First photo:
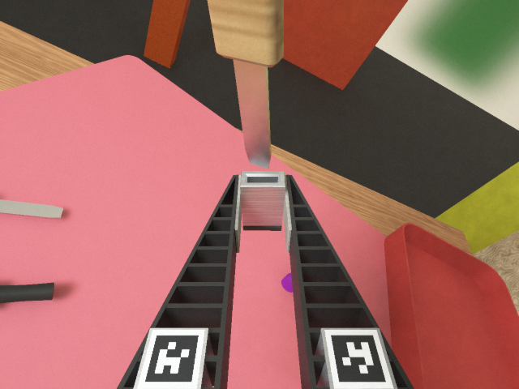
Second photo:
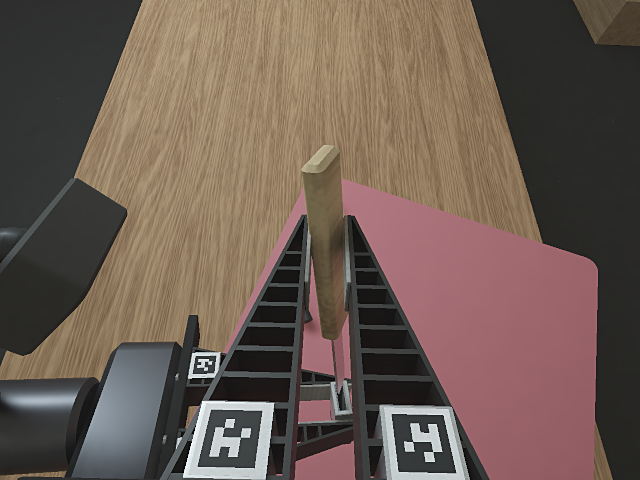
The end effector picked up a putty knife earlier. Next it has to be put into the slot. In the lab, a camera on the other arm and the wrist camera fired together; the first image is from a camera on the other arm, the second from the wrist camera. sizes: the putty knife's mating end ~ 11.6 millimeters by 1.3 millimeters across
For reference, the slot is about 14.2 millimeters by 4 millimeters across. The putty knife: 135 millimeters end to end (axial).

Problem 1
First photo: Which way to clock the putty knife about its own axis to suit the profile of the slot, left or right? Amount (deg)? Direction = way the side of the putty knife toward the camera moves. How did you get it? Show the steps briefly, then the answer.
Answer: Across its leading end, its midline runs from (249, 162) to (268, 168)
Matched to the slot, that would run from (248, 165) to (269, 165)
So it's rolled about 27° left
So: 27 deg right
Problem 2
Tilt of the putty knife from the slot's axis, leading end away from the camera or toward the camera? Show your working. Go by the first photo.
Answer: If it were straight, the putty knife would be seen about 46° from end-on
It's seen about 43° from end-on
Its tail end leans 46 - 43 = 3° toward the camera, so its leading end points away from the camera
So: Away
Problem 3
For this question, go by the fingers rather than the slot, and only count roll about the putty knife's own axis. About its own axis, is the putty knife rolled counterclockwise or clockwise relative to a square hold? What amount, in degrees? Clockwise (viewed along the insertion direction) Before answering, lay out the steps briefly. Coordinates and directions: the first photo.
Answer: Across its leading end, its midline runs from (249, 162) to (268, 168)
Square in the fingers, that would run from (248, 164) to (269, 166)
So it's rolled about 19° clockwise
So: 19 deg clockwise
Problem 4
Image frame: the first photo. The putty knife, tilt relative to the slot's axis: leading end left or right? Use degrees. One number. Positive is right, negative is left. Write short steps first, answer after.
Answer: Leading end at (259, 165)
50 mm back along its center line: (249, 54)
If it were straight, that would be at (258, 49)
The difference has a component of 9.2 px left
At about 3.22 px/mm, that's 9.2 / 3.22 = 2.9 mm
Its tail end leans asin(2.9 / 50) = 3° that way, so its leading end points right
So: 3
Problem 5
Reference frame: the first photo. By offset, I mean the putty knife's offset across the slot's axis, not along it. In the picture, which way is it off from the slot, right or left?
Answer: left
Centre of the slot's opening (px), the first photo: (262, 178)
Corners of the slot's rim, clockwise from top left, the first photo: (247, 175), (278, 175), (278, 181), (247, 181)
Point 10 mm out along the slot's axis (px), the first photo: (262, 162)
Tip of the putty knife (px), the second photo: (341, 386)
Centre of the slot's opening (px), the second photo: (341, 397)
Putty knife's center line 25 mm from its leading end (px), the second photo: (338, 357)
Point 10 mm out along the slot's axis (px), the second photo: (341, 387)
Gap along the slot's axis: 7.9 mm
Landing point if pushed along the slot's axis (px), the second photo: (340, 394)
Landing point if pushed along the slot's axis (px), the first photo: (259, 178)
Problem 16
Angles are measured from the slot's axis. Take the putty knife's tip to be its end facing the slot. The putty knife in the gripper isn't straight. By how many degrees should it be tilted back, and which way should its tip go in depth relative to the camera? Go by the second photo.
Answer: 3°, tip away from the camera
